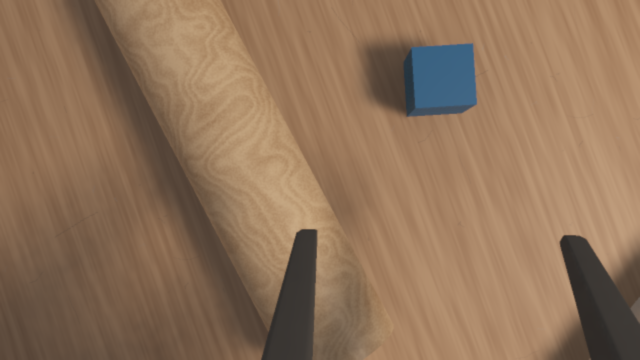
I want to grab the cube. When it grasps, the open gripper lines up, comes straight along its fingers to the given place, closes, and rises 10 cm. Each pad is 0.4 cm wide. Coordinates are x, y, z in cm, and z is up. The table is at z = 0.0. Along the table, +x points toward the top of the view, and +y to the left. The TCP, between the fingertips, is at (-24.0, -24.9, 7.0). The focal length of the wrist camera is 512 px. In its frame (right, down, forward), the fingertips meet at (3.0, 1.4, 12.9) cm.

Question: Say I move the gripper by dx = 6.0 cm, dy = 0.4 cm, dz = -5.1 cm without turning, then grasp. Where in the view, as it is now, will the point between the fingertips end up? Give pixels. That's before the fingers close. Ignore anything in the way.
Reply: (397, 52)

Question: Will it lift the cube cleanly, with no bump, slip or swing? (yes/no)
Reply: yes

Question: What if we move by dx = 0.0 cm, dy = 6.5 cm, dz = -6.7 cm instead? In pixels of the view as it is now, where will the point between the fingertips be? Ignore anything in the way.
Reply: (233, 219)
